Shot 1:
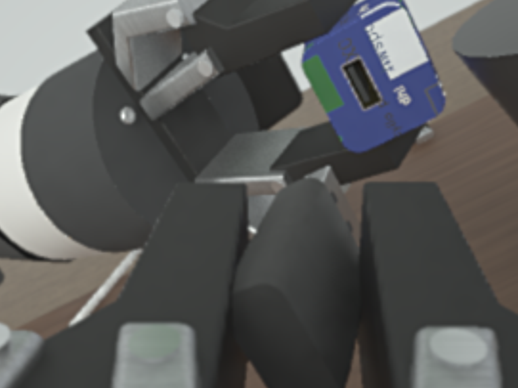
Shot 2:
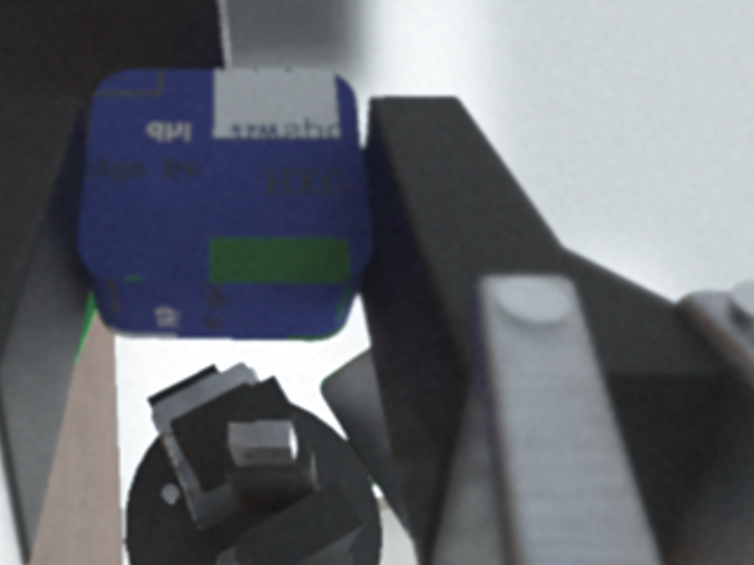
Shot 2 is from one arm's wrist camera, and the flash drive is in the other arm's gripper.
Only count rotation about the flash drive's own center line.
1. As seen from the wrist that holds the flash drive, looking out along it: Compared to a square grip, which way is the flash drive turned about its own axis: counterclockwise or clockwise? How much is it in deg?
Counterclockwise, 28°

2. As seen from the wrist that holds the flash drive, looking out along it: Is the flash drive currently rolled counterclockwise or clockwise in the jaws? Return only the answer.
Counterclockwise

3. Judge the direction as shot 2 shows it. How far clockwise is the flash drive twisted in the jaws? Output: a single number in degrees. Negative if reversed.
28

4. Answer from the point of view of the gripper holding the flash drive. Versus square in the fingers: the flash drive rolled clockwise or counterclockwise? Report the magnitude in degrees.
Counterclockwise, 28°
